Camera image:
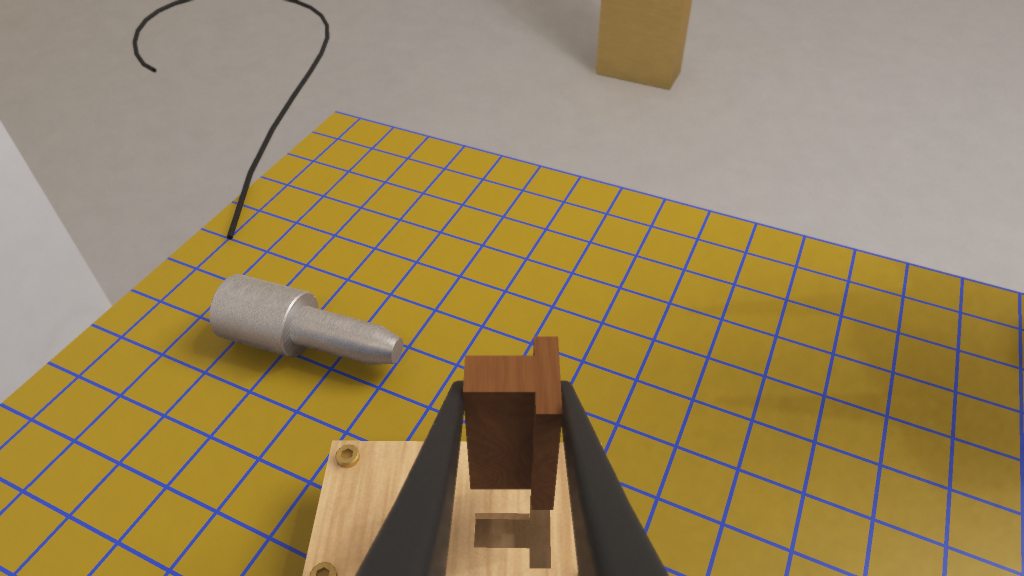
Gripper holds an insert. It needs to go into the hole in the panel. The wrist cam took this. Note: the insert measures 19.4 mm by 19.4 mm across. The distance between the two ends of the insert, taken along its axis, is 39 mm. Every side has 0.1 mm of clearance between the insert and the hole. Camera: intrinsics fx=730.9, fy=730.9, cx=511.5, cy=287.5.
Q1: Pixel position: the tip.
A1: (511, 472)

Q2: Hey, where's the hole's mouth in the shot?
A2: (512, 530)

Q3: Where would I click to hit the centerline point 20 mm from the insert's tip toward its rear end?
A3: (511, 426)

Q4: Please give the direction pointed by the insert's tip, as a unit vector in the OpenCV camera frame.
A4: [0.00, 0.69, 0.72]

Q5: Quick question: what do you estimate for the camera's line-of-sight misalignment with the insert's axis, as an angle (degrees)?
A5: 30 degrees

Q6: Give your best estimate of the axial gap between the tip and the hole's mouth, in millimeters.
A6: 20.6 mm

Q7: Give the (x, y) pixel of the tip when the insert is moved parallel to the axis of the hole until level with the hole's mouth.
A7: (512, 512)

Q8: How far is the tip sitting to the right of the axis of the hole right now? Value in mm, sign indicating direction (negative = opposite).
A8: 0.3

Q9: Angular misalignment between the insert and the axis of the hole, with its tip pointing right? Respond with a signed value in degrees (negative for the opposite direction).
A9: -1

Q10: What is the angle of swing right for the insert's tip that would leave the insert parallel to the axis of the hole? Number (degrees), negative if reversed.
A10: 1

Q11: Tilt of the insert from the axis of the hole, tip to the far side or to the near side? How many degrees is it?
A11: 0 degrees

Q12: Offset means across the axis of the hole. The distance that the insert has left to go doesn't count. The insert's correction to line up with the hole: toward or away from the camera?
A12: Toward

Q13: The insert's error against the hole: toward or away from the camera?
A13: Away

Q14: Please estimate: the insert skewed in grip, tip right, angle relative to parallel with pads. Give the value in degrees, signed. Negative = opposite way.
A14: 0

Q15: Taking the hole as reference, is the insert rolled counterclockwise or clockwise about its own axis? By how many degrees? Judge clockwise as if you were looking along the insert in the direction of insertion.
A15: Counterclockwise, 1 degree
